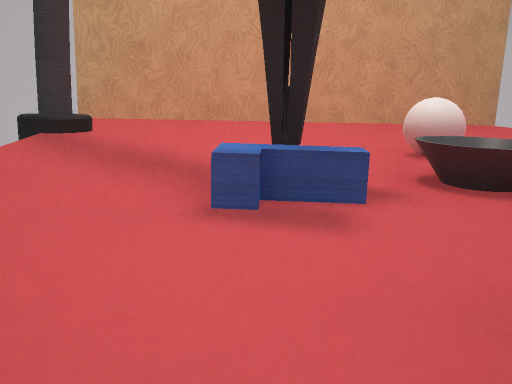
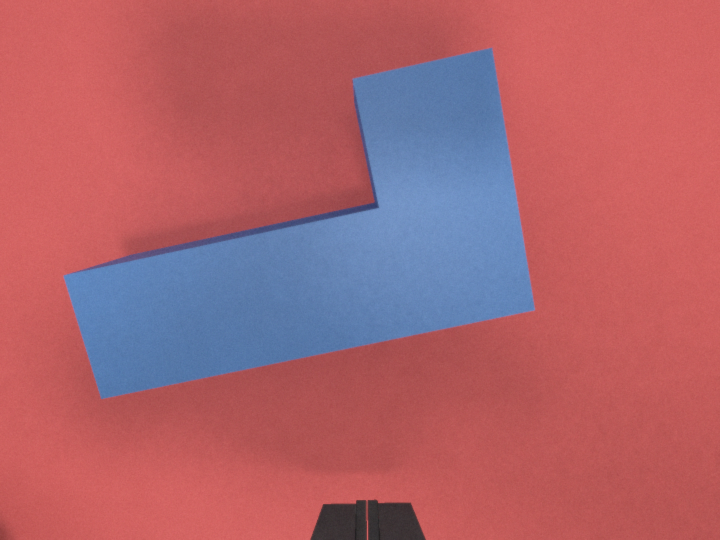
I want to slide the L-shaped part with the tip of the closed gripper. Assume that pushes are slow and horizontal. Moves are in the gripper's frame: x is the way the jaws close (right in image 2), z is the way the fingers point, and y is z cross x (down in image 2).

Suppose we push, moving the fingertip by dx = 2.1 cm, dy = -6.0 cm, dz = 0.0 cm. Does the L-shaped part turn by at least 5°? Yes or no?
Yes
